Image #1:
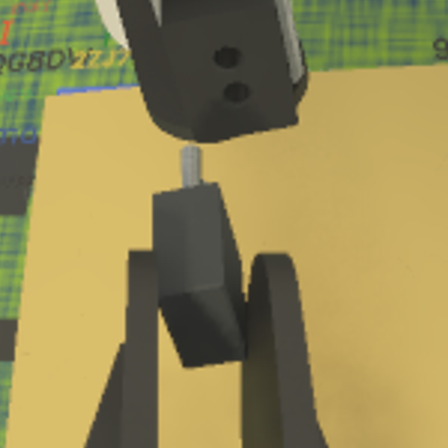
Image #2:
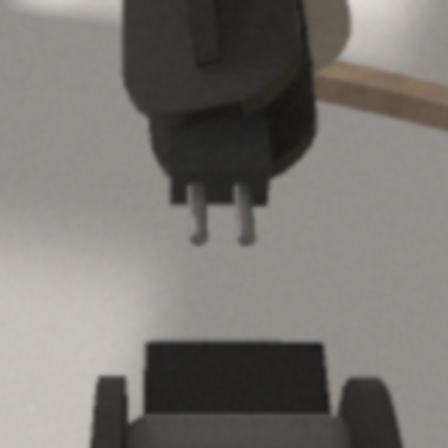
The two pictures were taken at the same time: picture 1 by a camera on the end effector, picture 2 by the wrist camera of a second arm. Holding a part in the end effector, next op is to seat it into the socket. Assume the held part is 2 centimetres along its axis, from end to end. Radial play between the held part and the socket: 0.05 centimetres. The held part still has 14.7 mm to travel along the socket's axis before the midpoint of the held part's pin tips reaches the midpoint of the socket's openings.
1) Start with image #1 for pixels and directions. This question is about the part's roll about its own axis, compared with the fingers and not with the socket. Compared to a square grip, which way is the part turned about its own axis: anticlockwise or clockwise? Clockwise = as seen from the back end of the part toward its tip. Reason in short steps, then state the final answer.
Across its tip, its midline runs from (187, 172) to (205, 168)
Square in the fingers, that would run from (187, 170) to (206, 170)
So it's rolled about 17° anticlockwise
Answer: Anticlockwise
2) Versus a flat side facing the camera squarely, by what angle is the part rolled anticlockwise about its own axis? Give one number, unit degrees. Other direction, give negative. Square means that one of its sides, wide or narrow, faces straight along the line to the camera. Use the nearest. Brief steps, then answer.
Across its tip, its midline runs from (187, 172) to (205, 168)
Square to the camera, that would run from (187, 170) to (206, 170)
So it's rolled about 11° anticlockwise
Answer: +11
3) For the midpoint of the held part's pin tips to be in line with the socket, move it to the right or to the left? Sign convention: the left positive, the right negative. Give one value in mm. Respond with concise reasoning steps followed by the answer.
Tip at (196, 170), socket at (232, 77)
Gap along the axis ≈ 14.7 mm
Pushed straight in, it lands at (192, 80)
Its miss has a component of 39.6 px to the left
Scale that way ≈ 9.07 px/mm
Offset = 39.6 / 9.07 = 4.4 mm
Answer: -4.4
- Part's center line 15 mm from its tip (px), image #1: (201, 284)
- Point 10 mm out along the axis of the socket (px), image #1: (237, 136)
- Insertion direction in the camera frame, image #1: [0.01, -0.79, 0.62]
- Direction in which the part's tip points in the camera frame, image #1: [0.00, -0.79, 0.62]
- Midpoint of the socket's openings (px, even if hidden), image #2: (231, 377)
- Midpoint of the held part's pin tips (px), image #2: (222, 239)
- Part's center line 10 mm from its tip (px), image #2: (219, 175)
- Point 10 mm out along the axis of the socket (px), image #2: (228, 299)
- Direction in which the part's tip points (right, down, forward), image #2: [0.00, 0.87, -0.50]
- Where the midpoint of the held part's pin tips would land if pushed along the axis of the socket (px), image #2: (227, 351)
